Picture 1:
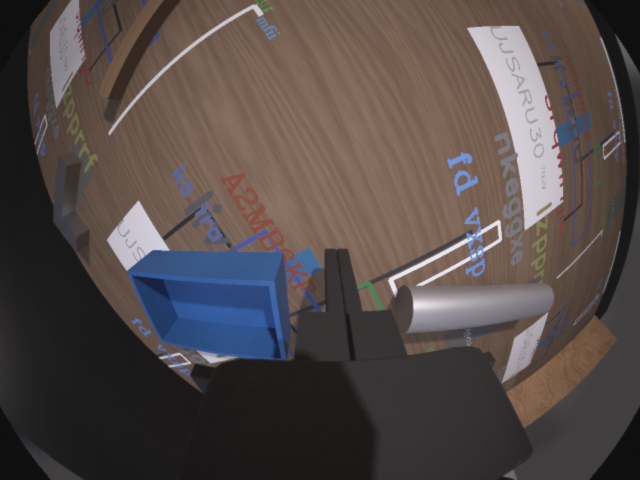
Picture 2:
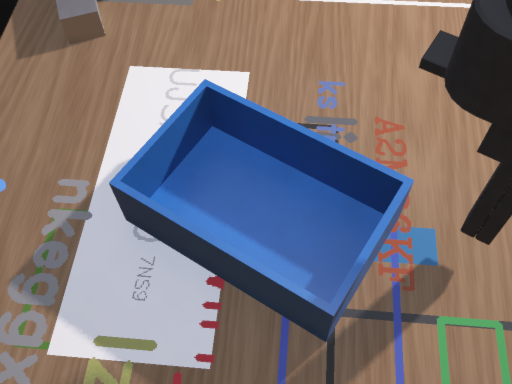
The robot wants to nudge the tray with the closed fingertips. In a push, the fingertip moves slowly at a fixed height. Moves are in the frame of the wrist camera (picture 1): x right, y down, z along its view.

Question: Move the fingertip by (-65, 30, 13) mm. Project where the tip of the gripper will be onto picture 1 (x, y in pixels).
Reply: (249, 294)

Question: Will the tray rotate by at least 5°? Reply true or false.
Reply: false

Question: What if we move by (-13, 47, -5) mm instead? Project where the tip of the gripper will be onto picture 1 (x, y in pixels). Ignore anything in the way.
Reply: (316, 327)

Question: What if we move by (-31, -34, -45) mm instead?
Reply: (278, 193)

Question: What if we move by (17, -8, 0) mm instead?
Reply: (360, 245)
